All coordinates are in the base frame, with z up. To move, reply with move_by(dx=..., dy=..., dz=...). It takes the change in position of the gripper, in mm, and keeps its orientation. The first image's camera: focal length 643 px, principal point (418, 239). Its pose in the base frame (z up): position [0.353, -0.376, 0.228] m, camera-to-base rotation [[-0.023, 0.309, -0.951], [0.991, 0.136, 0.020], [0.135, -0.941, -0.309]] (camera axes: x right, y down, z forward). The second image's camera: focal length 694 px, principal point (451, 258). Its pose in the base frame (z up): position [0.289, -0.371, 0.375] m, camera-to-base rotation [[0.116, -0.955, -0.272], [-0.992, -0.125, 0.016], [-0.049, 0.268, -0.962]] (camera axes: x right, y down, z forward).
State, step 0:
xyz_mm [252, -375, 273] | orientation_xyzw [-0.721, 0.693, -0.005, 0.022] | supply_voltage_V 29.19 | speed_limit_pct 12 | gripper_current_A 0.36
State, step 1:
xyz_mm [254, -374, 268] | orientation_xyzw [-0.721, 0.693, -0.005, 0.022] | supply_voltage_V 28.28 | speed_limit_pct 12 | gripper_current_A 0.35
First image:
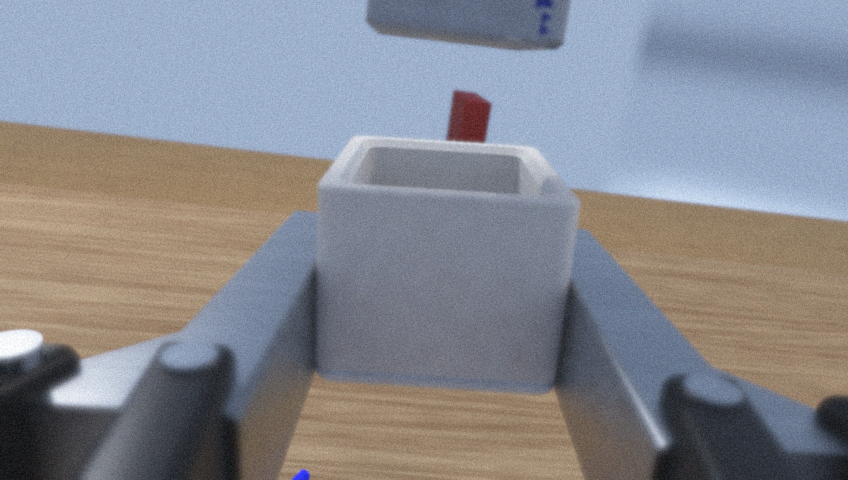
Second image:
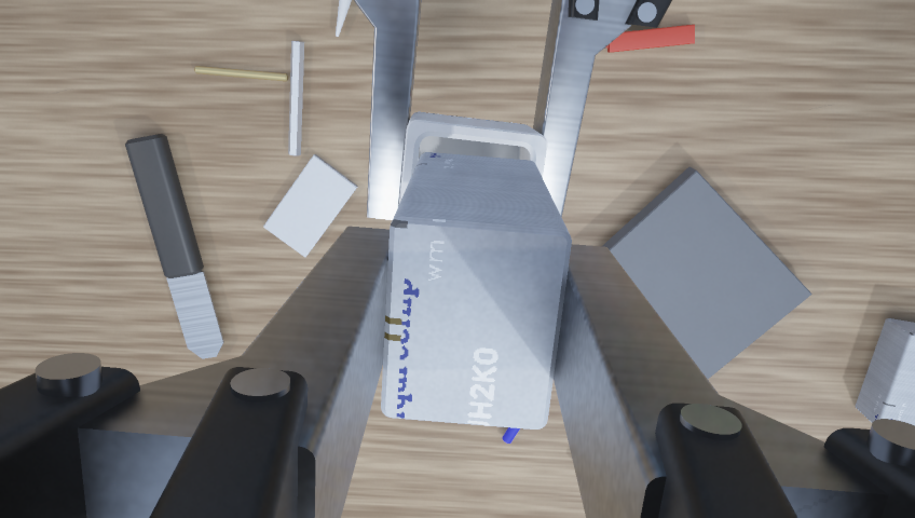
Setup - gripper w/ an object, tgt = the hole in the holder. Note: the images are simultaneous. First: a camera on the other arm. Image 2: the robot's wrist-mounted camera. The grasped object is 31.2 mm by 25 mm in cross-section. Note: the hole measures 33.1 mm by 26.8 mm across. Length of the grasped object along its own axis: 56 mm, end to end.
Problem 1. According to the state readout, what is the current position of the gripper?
[254, -374, 268]
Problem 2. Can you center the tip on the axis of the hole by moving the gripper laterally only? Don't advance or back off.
move_by(dx=0, dy=0, dz=0)
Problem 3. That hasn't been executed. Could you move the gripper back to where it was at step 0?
move_by(dx=-2, dy=-1, dz=5)
